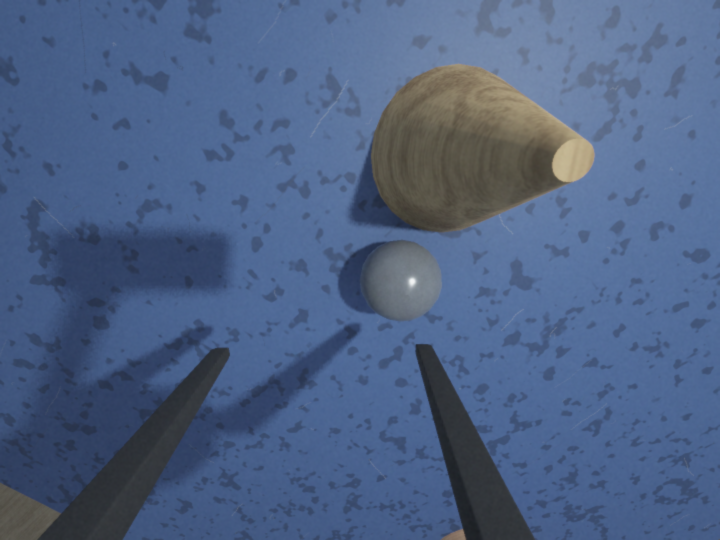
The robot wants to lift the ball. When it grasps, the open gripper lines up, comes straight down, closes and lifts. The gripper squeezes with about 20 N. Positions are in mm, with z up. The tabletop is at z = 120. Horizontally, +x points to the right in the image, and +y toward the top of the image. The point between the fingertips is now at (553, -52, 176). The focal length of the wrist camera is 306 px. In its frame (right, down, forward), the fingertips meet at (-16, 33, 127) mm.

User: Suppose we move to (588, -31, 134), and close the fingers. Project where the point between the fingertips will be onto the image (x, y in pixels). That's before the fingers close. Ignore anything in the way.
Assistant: (396, 266)

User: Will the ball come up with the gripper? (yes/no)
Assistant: yes

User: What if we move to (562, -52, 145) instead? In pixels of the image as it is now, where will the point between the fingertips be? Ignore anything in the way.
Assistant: (346, 312)

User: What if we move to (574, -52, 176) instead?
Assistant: (371, 350)

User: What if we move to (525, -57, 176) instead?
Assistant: (254, 360)

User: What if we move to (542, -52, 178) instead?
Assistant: (293, 351)

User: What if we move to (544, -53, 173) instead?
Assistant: (301, 346)

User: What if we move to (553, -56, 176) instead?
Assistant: (322, 358)

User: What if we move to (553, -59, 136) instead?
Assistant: (331, 317)

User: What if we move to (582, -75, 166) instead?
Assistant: (386, 378)
